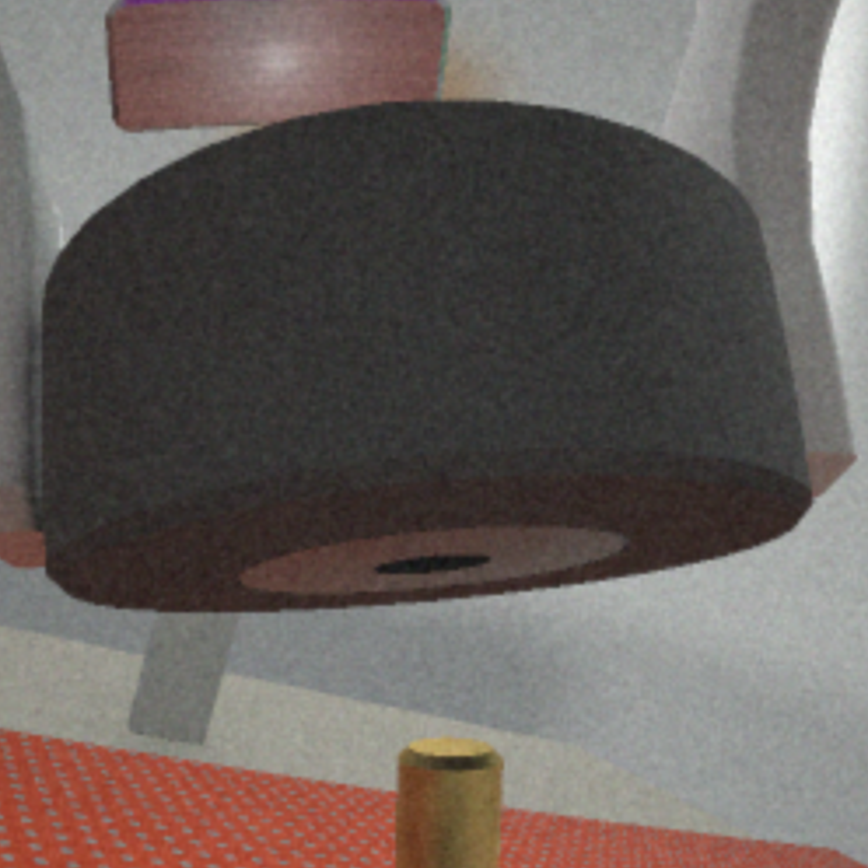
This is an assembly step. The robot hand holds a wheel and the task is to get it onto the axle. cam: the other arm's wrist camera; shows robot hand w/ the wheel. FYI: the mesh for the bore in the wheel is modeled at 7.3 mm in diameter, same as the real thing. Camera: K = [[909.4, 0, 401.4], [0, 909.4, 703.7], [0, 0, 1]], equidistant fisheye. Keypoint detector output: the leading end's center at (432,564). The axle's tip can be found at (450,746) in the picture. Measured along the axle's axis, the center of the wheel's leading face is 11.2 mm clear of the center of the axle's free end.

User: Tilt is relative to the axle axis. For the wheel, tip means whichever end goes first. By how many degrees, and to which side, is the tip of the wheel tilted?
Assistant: 6° to the right
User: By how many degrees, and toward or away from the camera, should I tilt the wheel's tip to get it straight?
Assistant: 10 degrees, away from the camera.
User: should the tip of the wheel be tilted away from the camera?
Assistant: yes
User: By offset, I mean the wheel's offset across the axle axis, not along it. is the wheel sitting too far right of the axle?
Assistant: no
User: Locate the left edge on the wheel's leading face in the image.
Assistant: (78,604)
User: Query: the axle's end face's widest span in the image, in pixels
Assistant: 83 px
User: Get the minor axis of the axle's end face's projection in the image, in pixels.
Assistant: 19 px
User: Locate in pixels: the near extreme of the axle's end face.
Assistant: (450,756)
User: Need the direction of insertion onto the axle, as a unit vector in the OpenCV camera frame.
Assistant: [-0.01, 0.98, 0.18]
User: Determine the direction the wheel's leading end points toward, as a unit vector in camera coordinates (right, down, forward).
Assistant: [0.09, 1.00, 0.01]
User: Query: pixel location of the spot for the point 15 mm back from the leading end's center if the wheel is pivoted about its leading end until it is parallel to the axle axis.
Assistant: (435,321)
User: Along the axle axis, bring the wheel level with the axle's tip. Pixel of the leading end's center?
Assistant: (429,746)
